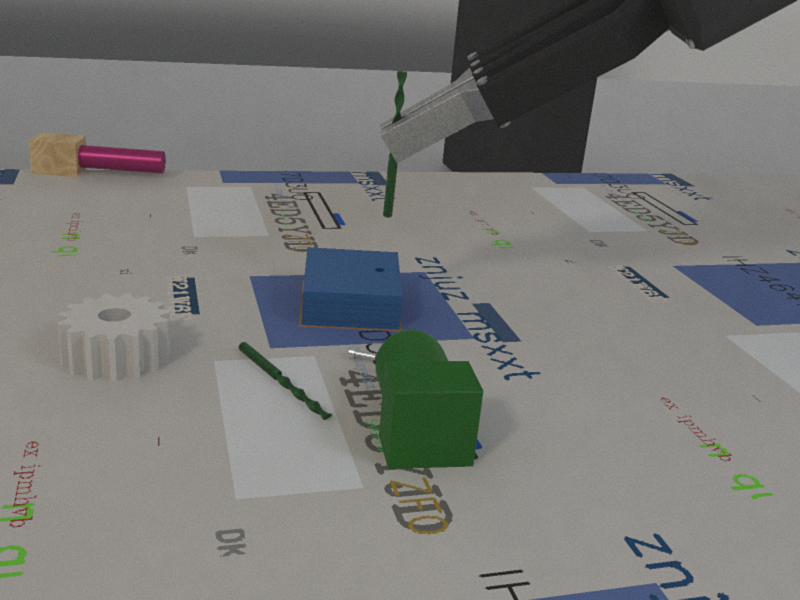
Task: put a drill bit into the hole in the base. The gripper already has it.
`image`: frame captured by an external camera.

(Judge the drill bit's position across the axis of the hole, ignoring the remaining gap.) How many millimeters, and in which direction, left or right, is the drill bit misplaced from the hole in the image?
1.5 mm, right
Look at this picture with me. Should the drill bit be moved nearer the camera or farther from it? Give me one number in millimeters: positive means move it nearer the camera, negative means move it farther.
-3.2 mm
